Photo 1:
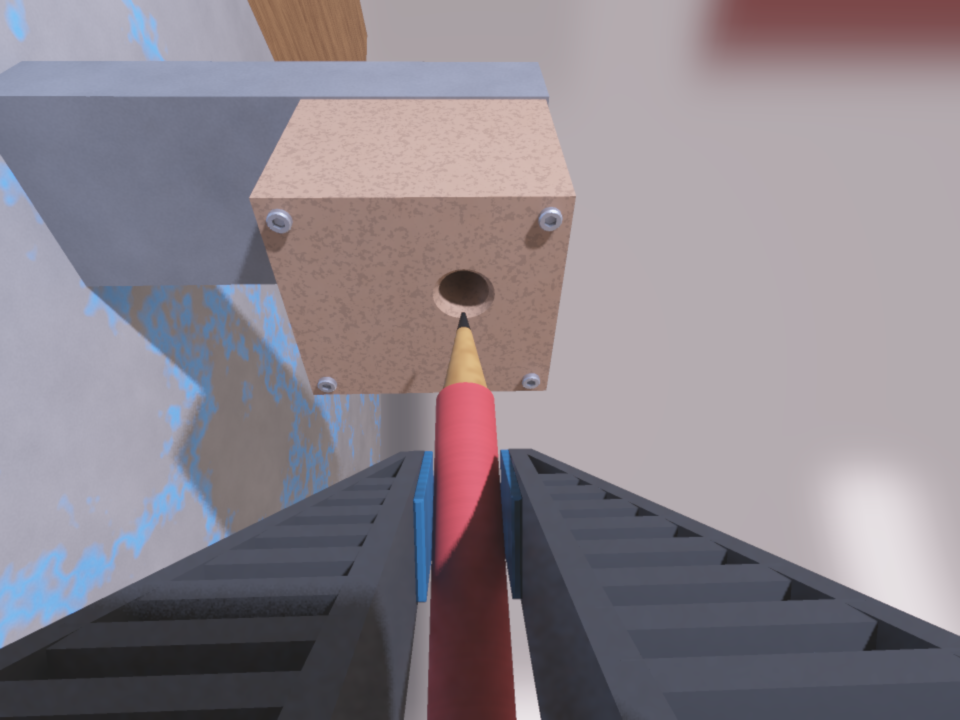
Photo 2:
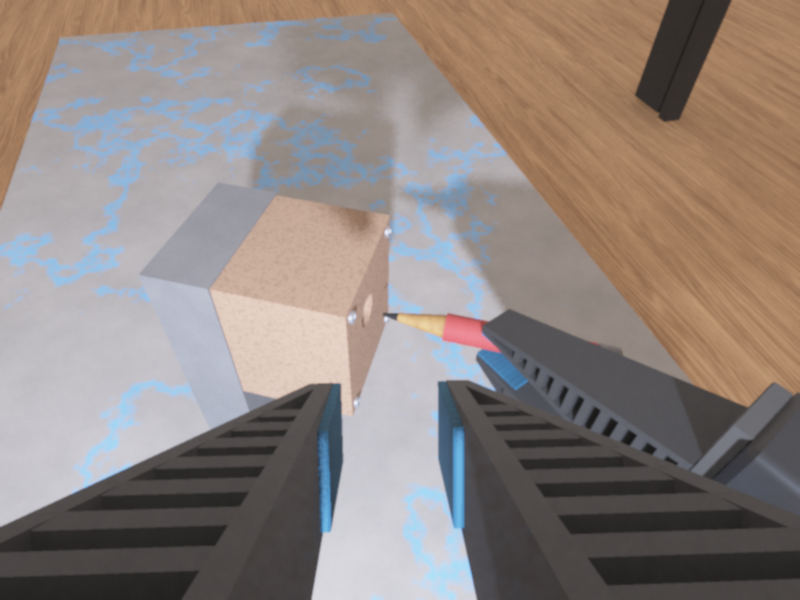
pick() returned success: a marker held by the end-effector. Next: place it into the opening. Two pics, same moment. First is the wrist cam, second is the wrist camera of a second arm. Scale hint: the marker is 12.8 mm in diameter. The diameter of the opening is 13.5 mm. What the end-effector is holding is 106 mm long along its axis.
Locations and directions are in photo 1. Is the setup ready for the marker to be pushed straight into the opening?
Yes. It's lined up and straight, so slide it straight in.
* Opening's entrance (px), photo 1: [463, 294]
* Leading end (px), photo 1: [463, 313]
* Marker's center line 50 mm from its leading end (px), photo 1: [466, 484]
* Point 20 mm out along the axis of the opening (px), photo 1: [464, 347]
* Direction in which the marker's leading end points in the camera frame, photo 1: [-0.04, -0.72, 0.69]
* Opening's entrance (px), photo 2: [367, 310]
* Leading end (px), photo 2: [382, 314]
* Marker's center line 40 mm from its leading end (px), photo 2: [468, 331]
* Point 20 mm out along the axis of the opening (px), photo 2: [409, 319]
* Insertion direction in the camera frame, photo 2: [-0.97, -0.19, 0.14]
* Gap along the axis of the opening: 8 mm
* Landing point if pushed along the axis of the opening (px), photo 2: [367, 310]
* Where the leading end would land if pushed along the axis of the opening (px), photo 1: [463, 295]
